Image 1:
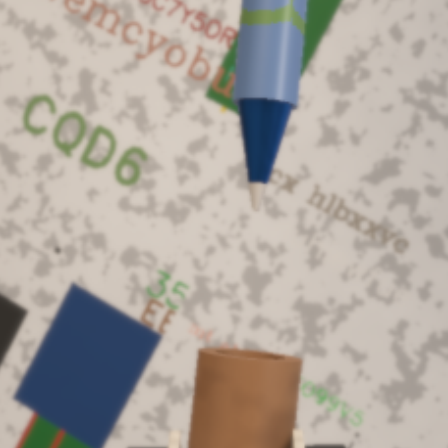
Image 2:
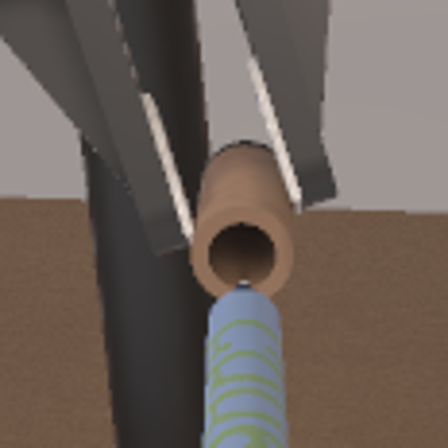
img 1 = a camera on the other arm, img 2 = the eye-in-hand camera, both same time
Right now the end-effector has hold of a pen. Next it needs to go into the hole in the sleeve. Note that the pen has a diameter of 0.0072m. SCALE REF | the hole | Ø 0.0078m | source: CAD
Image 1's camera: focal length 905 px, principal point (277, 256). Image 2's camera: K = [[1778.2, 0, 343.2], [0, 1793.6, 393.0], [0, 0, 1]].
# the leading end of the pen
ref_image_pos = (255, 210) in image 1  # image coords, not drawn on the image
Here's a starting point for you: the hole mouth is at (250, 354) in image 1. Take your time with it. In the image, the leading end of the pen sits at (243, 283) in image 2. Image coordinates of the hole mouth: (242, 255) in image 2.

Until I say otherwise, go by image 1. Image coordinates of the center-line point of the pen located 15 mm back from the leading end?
(267, 75)
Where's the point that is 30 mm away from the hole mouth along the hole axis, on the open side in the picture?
(278, 87)
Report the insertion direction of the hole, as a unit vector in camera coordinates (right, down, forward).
[-0.11, 0.99, -0.02]
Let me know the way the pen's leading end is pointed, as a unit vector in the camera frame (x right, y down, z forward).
[-0.09, 1.00, -0.04]
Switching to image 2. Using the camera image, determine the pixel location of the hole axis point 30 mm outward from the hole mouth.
(235, 351)
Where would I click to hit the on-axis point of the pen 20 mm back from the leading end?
(244, 355)
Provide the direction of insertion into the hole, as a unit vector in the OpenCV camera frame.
[-0.03, -0.38, 0.92]
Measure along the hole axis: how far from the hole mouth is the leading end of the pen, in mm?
15.9 mm
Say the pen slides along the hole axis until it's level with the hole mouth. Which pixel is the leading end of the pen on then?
(246, 237)
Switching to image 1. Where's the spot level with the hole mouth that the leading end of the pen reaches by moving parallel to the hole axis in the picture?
(240, 355)
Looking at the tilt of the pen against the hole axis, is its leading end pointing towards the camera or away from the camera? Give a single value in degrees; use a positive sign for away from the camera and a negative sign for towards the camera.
-1
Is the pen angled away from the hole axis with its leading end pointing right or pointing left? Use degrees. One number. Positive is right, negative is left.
+1
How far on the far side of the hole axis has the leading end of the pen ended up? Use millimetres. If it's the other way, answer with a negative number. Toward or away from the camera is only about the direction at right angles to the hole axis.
-2.0
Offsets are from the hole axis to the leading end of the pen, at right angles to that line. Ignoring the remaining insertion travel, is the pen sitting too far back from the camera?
No.
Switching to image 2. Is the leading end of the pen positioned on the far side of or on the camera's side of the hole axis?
camera's side
